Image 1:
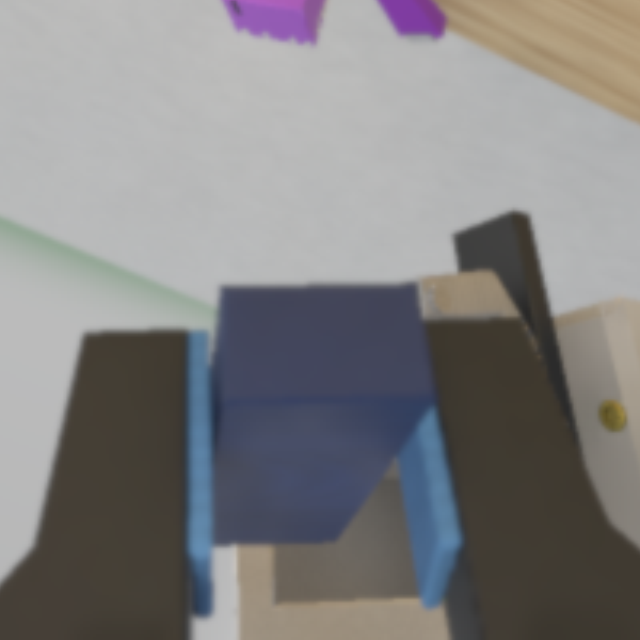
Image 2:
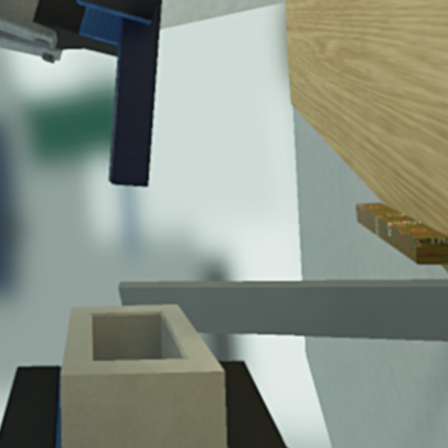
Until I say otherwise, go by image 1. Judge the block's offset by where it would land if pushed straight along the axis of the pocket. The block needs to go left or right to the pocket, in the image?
Right
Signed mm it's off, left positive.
13 mm
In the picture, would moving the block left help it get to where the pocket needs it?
No
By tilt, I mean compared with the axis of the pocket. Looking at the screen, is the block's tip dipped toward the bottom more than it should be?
Yes
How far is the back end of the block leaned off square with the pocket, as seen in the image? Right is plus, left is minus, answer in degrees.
3°
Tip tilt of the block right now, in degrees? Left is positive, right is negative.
+3°
